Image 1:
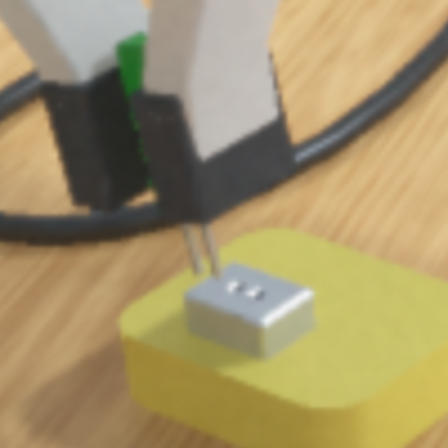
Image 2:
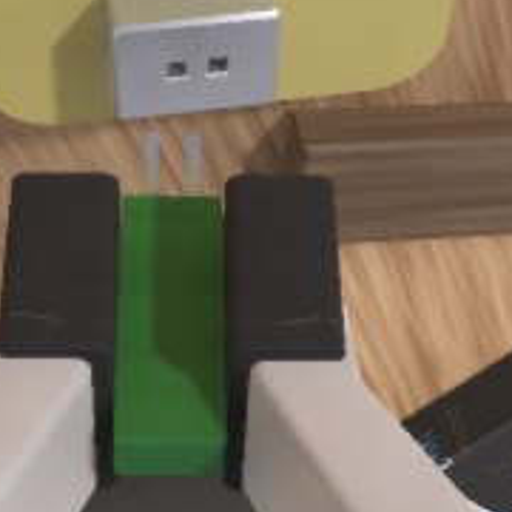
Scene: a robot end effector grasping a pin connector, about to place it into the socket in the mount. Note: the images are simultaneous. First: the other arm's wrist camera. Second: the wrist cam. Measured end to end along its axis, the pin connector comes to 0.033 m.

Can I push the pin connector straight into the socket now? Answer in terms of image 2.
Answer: Not yet. Tilt the pin connector's back end 10° to the right and 2° further from the camera, pivoting on its tip. Move the pin connector 3.3 mm to the right and 3.6 mm nearer to the camera. Then slide it straight in.
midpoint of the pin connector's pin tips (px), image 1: [208, 275]
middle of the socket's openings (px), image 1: [247, 291]
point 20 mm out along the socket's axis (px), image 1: [231, 156]
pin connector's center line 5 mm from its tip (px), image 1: [199, 241]
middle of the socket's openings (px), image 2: [197, 69]
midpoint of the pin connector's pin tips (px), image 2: [173, 136]
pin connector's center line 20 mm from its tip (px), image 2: [171, 322]
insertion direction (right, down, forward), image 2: [-0.16, -0.74, 0.65]
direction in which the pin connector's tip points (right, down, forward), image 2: [0.01, -0.75, 0.67]
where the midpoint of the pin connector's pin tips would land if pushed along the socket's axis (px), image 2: [166, 107]
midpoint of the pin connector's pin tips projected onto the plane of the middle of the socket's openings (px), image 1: [211, 299]

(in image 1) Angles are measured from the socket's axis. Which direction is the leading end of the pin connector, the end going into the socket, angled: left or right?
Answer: right

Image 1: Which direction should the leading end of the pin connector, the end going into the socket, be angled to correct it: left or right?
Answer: left

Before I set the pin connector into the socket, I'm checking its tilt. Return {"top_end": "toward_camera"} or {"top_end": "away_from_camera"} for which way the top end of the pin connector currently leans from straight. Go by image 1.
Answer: {"top_end": "away_from_camera"}

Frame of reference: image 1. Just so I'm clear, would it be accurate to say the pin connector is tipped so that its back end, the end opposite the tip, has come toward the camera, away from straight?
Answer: No
